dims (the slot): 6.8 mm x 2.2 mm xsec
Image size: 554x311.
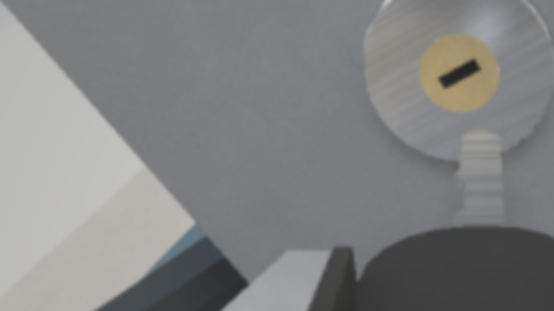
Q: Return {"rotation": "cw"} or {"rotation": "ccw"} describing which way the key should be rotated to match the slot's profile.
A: {"rotation": "ccw"}
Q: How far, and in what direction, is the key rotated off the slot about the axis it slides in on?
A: 28 degrees clockwise
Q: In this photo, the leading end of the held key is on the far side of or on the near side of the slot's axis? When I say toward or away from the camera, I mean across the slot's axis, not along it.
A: Far side
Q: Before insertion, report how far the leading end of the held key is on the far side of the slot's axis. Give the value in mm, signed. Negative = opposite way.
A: 2.9
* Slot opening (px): (459, 73)
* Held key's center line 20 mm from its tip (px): (477, 202)
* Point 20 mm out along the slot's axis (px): (454, 127)
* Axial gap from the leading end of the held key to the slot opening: 15.4 mm
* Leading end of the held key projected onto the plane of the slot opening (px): (479, 94)
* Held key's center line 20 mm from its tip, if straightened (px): (474, 202)
